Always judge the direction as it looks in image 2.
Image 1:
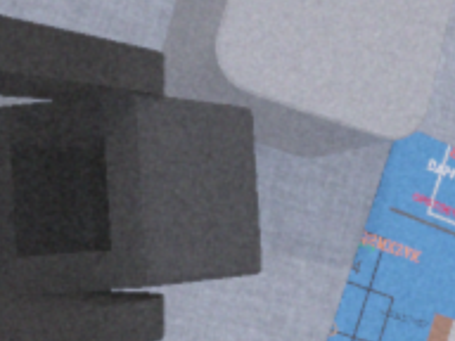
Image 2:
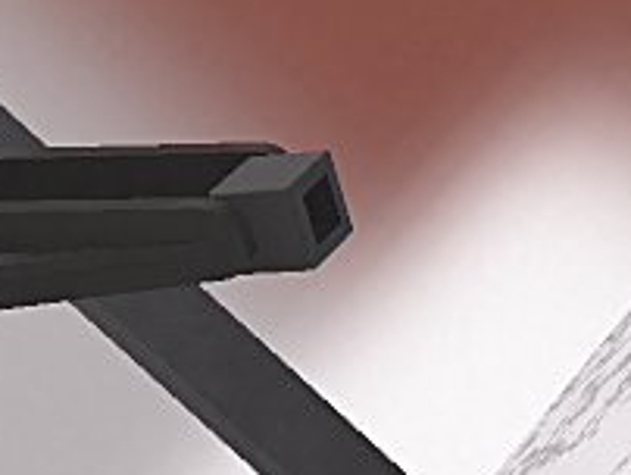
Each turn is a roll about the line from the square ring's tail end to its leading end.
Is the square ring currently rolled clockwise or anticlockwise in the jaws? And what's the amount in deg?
4° clockwise
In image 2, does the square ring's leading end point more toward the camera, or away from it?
Toward
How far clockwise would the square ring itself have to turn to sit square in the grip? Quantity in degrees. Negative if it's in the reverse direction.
-4
